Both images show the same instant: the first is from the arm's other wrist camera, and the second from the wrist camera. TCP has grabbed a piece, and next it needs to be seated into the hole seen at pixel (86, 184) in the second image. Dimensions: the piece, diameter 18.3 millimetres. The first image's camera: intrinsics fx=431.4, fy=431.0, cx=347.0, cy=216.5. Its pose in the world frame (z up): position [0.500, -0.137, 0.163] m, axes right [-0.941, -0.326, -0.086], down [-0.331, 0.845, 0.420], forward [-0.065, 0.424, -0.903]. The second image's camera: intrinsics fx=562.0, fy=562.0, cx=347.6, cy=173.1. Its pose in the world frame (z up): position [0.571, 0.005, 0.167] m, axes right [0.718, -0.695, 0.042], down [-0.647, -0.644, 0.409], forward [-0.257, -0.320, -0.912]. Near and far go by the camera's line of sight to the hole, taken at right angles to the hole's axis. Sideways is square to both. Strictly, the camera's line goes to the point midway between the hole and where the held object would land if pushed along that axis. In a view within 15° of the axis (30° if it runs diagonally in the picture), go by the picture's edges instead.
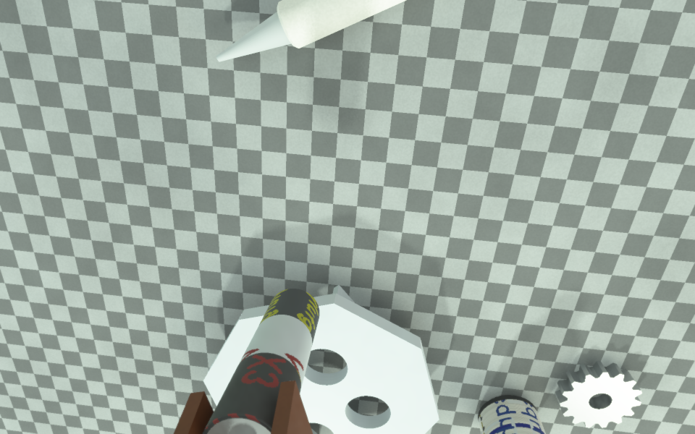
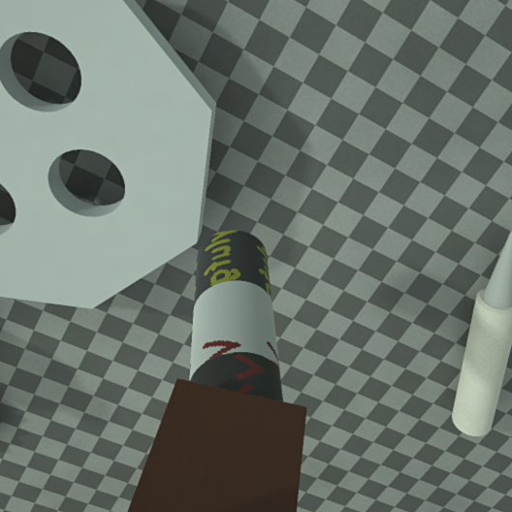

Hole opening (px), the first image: (323, 367)
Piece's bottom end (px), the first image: (294, 311)
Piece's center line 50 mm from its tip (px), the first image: (259, 404)
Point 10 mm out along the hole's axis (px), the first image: (320, 384)
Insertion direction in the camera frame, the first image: [0.09, -0.42, 0.90]
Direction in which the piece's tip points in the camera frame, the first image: [0.06, -0.25, 0.97]
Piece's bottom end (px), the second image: (232, 257)
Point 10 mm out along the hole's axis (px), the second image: (72, 199)
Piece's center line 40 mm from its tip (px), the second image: (235, 378)
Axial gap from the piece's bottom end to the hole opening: 19 mm
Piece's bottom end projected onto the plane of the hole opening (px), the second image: (241, 223)
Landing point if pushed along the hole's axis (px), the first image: (303, 282)
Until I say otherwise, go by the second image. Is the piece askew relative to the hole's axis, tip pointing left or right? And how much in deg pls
Left, 11 degrees
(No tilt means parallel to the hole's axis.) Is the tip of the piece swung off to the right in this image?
No.
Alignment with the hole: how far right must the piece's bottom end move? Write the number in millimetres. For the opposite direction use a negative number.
-43
